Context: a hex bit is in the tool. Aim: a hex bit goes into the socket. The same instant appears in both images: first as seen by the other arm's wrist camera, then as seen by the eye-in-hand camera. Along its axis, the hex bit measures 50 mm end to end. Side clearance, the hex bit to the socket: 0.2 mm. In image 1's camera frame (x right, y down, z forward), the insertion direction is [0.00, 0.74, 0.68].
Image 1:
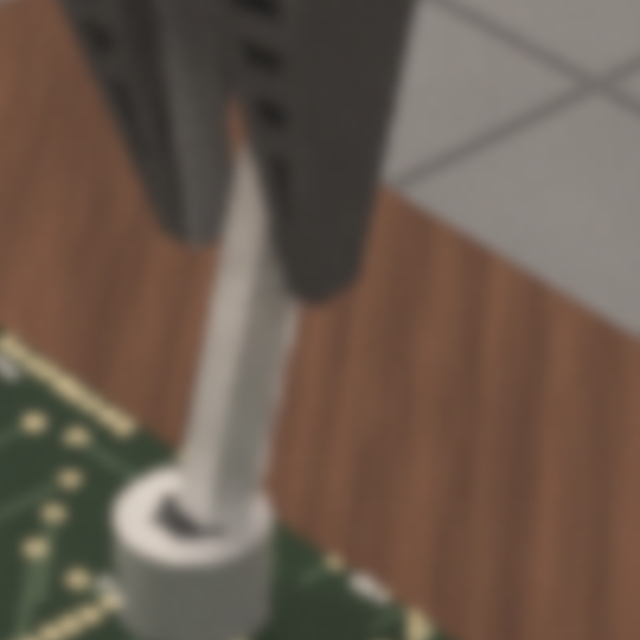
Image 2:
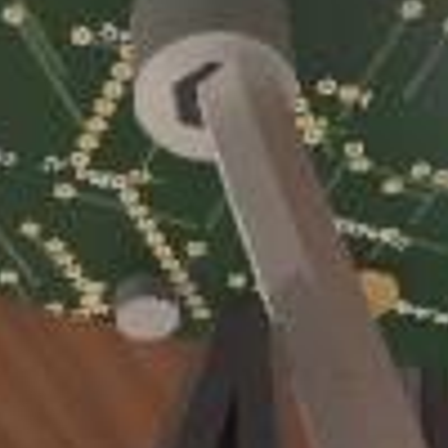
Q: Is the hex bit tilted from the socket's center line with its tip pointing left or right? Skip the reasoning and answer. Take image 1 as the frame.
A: Left
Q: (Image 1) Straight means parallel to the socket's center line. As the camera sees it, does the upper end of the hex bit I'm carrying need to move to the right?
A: No
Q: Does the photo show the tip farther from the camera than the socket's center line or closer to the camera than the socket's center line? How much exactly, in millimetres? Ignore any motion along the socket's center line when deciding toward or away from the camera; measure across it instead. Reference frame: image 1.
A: Farther, 0.3 mm
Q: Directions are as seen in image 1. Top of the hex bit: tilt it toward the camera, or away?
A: Away
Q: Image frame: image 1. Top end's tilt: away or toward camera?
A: toward
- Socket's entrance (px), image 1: (193, 515)
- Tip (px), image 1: (215, 507)
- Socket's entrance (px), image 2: (216, 99)
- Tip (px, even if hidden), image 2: (237, 92)
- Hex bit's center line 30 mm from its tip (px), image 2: (336, 360)
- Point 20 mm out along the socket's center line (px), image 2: (234, 278)
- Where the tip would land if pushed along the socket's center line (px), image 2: (236, 87)
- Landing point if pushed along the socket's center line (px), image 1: (216, 512)
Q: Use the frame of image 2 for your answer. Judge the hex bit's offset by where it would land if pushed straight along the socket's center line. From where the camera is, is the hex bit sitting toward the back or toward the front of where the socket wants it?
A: front
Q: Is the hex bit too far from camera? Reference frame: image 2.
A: No
